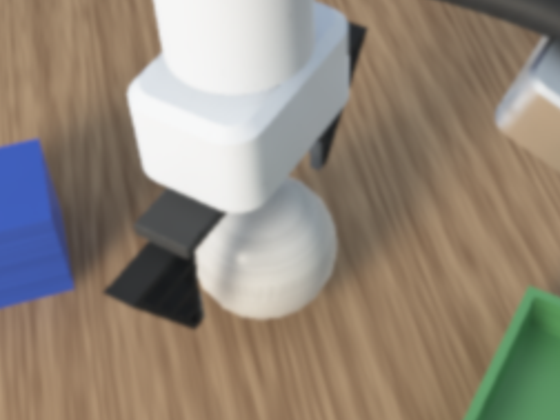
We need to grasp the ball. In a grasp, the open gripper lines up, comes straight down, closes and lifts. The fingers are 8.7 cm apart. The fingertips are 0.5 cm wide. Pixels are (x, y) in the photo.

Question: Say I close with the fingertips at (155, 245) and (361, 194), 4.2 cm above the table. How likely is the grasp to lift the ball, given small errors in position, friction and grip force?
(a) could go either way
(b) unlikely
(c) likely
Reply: a
